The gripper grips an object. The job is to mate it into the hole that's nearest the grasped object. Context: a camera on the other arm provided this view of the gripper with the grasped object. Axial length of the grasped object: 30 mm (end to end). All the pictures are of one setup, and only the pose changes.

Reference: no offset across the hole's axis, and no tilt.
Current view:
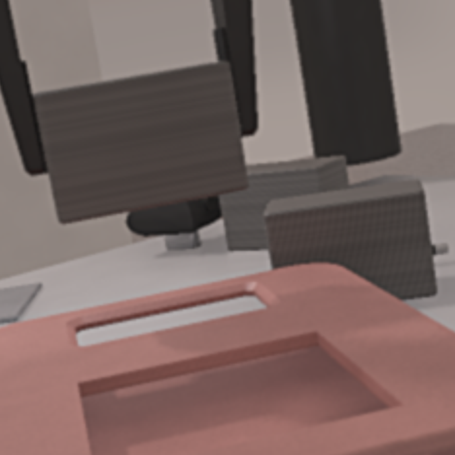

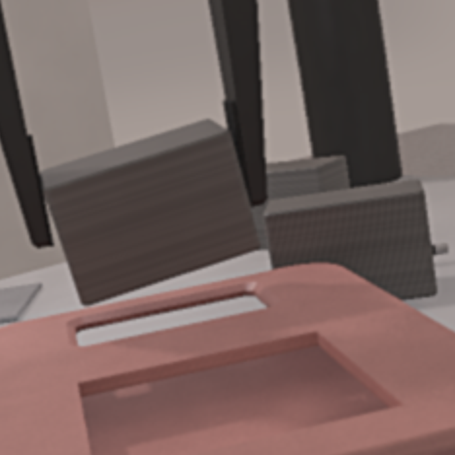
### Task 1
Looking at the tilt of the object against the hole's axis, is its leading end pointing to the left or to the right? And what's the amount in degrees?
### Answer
right, 6°
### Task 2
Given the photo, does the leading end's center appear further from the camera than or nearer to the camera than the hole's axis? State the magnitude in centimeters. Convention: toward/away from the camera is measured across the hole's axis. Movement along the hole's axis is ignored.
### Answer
further, 0.37 cm
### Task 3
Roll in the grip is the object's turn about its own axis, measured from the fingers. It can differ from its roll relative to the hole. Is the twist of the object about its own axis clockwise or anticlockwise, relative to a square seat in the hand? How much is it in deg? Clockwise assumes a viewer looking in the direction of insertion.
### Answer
0°
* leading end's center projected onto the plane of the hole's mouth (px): [173, 308]
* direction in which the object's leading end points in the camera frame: [0.26, 0.92, 0.30]

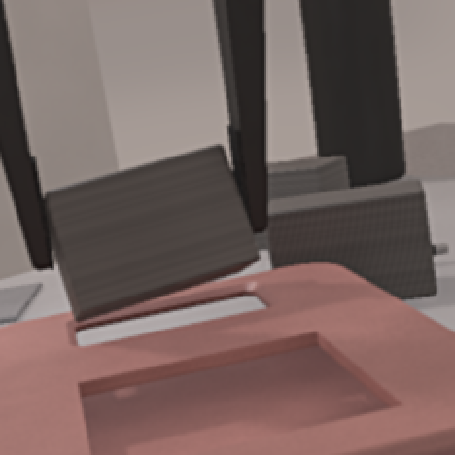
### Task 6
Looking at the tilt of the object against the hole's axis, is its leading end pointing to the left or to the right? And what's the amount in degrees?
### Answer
right, 7°
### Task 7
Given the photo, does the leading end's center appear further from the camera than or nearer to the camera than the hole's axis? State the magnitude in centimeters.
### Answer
0.00 cm
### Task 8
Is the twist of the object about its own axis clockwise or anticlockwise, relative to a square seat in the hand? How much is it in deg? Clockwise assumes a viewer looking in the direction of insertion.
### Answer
anticlockwise, 5°
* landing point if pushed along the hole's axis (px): [170, 312]
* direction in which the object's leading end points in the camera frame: [0.31, 0.95, -0.10]
